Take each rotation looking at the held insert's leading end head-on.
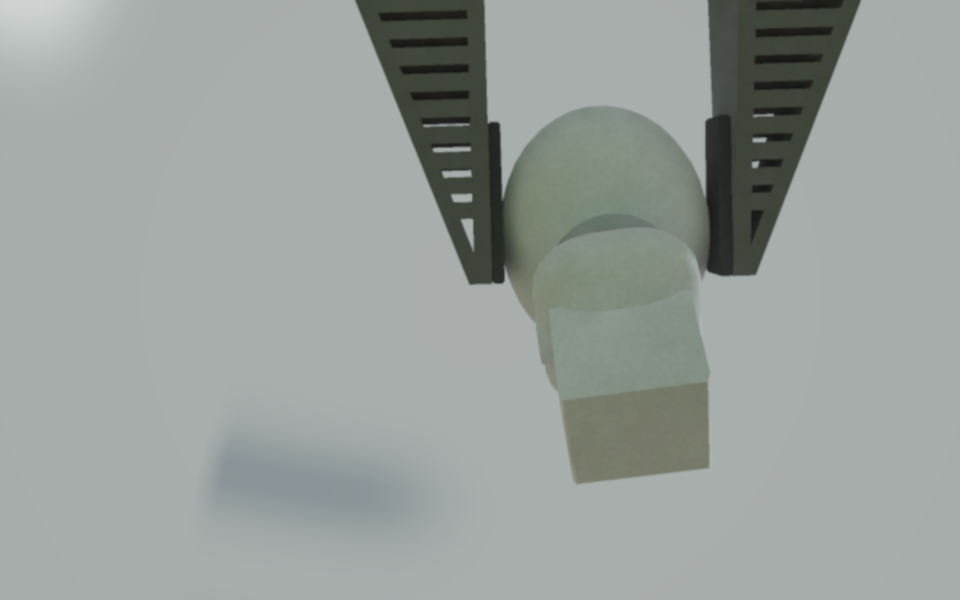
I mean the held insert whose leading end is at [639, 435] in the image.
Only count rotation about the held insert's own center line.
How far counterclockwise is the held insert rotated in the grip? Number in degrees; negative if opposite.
+8.3
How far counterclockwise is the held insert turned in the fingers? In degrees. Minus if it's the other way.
+8.3
